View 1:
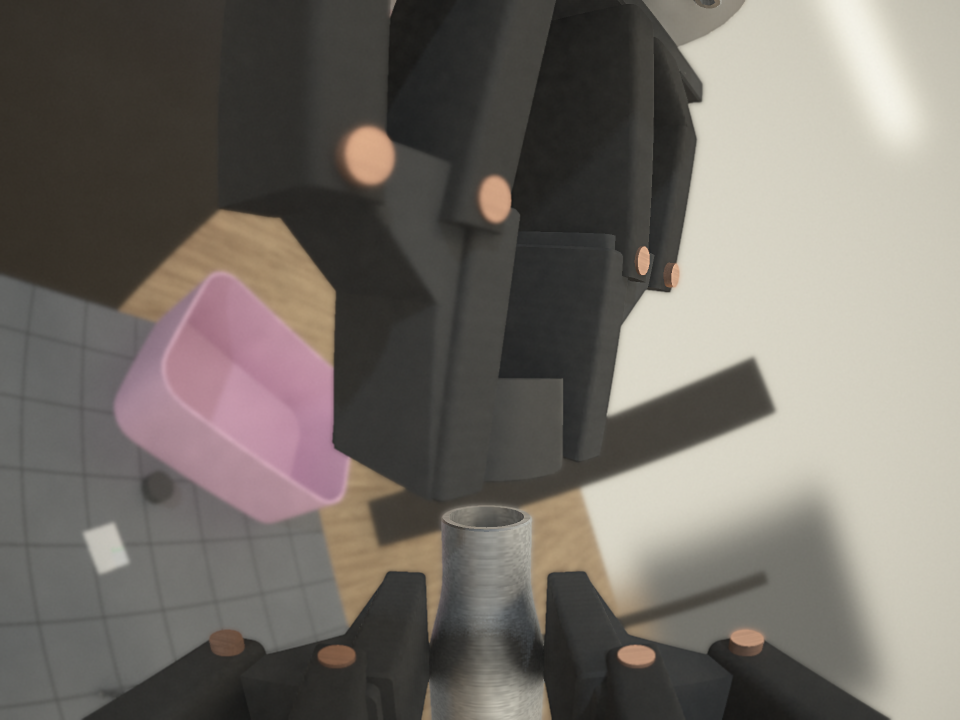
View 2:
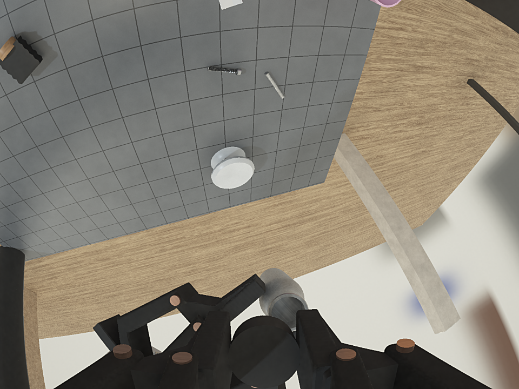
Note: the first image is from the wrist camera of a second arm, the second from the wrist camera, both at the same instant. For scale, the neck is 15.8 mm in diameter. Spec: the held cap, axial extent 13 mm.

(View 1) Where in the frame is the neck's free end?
(486, 516)

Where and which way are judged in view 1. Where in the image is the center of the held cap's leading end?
(486, 467)

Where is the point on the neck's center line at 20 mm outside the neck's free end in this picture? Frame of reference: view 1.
(486, 401)

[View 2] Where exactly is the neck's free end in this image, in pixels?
(288, 312)

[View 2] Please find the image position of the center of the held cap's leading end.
(263, 344)

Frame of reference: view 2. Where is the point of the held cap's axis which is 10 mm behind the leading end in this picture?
(264, 354)

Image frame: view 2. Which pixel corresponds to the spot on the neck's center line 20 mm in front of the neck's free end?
(295, 327)

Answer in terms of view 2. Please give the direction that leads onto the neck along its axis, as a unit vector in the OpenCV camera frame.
[-0.02, 0.20, 0.98]

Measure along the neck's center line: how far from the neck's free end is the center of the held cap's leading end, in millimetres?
11 mm

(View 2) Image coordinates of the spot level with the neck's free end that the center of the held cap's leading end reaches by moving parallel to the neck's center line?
(262, 334)

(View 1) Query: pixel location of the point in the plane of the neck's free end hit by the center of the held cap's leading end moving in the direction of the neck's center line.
(486, 540)

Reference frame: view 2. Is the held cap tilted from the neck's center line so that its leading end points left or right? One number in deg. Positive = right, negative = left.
0.1

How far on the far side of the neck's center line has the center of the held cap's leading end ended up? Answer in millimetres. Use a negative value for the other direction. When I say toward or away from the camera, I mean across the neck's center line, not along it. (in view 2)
6

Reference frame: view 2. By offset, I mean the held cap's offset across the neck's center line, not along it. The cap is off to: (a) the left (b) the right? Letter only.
a

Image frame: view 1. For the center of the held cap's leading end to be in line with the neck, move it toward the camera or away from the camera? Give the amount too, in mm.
13 mm away

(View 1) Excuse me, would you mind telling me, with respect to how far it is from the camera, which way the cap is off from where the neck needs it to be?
Too near the camera
